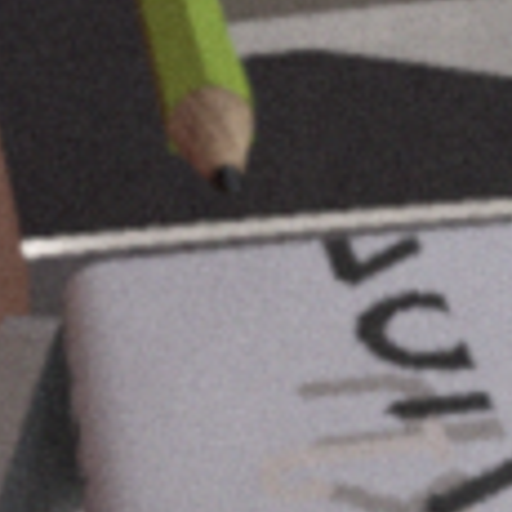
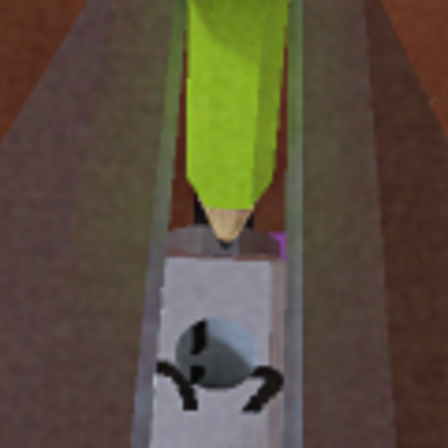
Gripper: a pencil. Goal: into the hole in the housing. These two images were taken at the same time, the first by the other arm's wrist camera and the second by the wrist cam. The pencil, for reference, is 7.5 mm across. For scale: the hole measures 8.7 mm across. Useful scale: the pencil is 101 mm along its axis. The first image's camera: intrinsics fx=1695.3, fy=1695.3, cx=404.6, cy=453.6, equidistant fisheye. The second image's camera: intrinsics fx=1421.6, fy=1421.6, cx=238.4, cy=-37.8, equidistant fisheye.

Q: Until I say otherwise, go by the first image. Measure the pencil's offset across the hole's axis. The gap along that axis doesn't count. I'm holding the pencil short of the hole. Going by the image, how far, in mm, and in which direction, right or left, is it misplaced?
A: 1.3 mm, left
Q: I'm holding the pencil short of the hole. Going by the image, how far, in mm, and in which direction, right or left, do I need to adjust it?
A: 1.3 mm, right
